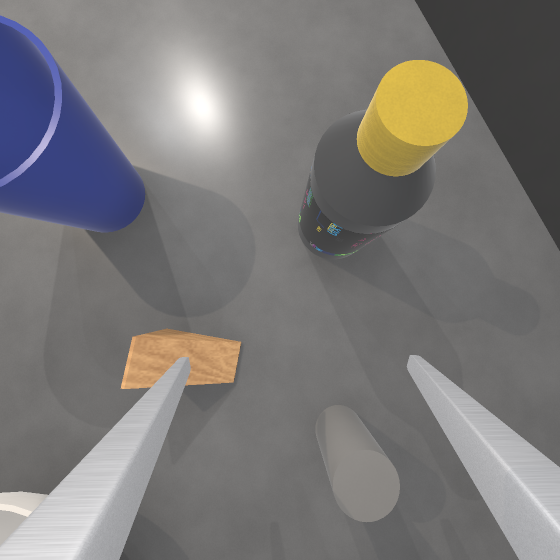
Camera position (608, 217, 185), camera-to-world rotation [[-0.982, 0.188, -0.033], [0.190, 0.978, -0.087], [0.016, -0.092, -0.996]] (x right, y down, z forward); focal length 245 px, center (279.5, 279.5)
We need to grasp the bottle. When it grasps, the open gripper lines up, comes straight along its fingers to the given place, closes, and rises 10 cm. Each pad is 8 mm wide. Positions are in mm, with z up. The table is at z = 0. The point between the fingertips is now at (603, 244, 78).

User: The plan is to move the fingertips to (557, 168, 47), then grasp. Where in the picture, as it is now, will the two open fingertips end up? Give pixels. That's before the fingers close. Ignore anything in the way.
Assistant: (265, 204) and (424, 204)

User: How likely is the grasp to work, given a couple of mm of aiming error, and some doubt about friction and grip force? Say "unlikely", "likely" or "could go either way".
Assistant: likely

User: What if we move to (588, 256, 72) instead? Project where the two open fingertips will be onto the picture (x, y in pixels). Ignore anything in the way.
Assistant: (231, 381) and (438, 379)

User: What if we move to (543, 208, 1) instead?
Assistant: (297, 275) and (418, 274)

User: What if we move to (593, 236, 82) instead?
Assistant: (207, 342) and (432, 340)

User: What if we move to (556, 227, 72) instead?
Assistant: (290, 303) and (489, 302)
